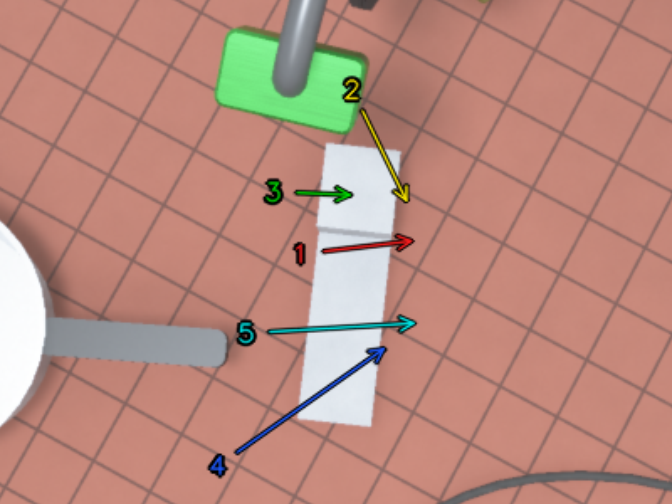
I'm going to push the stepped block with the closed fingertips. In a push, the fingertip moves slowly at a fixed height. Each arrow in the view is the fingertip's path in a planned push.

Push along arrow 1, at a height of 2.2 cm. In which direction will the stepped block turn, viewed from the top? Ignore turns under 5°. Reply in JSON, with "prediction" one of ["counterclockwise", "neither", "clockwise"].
{"prediction": "neither"}

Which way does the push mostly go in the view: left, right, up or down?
right
